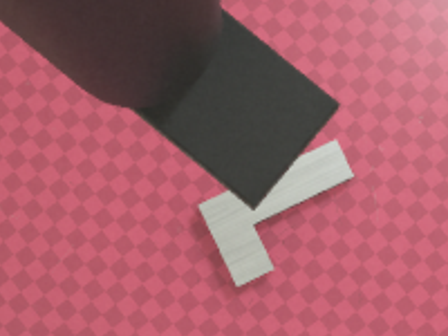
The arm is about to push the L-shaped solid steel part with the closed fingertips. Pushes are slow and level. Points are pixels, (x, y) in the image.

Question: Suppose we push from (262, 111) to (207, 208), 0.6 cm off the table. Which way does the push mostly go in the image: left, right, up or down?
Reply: down

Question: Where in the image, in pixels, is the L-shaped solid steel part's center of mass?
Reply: (268, 207)

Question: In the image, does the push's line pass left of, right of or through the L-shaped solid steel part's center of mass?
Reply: Left of it

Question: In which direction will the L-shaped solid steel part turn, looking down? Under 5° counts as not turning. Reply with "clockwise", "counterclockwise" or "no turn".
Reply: counterclockwise
